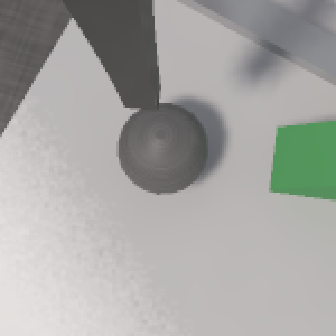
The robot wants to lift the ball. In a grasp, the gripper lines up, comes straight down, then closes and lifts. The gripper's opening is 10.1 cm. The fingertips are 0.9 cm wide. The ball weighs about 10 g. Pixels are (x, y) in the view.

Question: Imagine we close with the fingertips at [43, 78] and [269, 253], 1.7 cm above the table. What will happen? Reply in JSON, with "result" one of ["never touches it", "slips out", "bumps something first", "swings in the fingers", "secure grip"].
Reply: {"result": "secure grip"}
